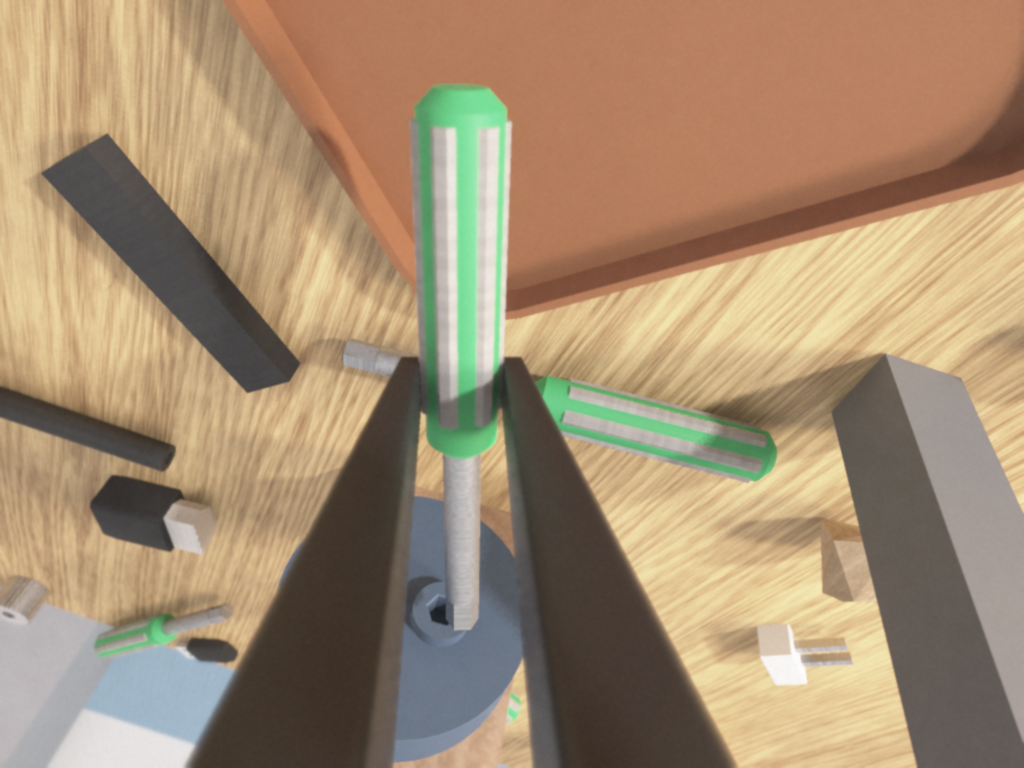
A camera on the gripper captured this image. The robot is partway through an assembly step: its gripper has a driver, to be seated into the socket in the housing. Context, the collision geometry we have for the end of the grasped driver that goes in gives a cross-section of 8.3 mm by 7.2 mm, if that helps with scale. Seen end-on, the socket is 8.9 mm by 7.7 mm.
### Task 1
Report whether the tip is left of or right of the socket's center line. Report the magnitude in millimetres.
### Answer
Right, 5.9 mm
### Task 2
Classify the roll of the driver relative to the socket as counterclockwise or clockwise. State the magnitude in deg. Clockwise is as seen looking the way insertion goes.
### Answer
Counterclockwise, 12°
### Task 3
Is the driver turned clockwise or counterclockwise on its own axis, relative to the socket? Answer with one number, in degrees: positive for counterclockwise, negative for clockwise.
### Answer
12
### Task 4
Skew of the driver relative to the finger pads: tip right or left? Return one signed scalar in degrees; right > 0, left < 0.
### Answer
0
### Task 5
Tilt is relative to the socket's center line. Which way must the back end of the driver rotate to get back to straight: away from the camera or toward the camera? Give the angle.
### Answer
Toward the camera, 12°
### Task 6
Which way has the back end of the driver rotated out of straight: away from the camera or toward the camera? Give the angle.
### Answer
Away from the camera, 12°
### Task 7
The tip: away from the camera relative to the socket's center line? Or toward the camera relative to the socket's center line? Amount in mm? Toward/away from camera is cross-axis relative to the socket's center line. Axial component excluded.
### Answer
Toward, 8.1 mm
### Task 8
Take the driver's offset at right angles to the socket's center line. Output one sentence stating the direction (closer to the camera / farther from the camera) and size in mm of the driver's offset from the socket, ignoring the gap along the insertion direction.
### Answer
The driver is 8.1 mm closer to the camera.
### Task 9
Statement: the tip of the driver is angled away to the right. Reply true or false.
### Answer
true
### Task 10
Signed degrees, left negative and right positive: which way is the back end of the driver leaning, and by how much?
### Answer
-14°
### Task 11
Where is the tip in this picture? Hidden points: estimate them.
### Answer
[462, 619]
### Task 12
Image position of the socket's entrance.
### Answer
[442, 609]
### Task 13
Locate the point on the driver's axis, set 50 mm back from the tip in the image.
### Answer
[461, 465]
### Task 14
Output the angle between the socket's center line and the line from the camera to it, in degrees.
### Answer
26°
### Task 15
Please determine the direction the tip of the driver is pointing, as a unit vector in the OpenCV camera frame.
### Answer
[-0.04, 0.86, 0.51]
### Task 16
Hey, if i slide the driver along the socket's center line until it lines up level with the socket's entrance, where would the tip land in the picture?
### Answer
[453, 643]
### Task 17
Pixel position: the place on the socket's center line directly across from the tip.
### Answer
[450, 584]
